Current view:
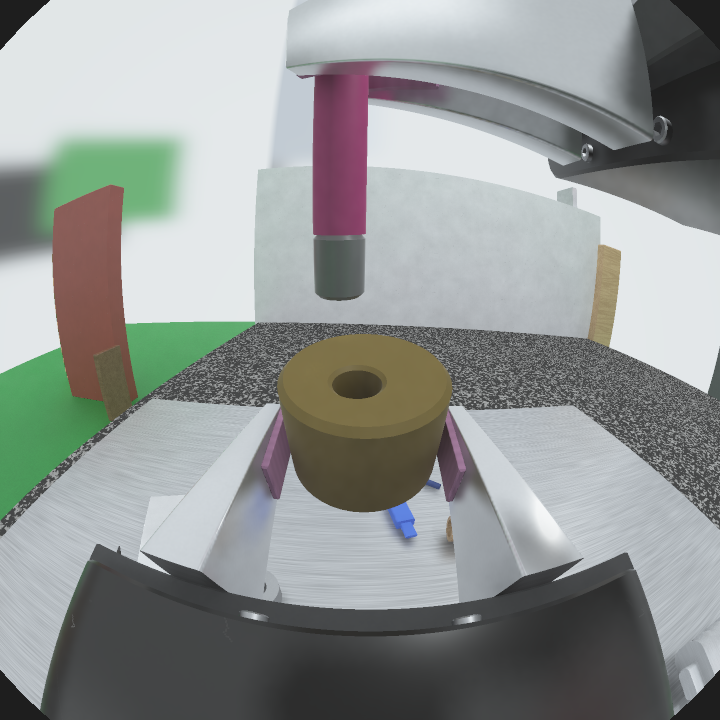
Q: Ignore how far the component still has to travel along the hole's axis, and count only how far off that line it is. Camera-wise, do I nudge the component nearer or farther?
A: nearer
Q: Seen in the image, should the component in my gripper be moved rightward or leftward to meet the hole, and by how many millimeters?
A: Rightward, 3.9 mm
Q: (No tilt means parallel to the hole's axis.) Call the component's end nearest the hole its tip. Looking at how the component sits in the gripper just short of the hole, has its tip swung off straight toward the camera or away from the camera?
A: Its tip has swung 2.6° toward the camera.
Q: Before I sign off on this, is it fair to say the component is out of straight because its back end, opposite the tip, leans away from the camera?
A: Yes
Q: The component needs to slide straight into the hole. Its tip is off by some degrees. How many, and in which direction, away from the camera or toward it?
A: 2.6 degrees, toward the camera.
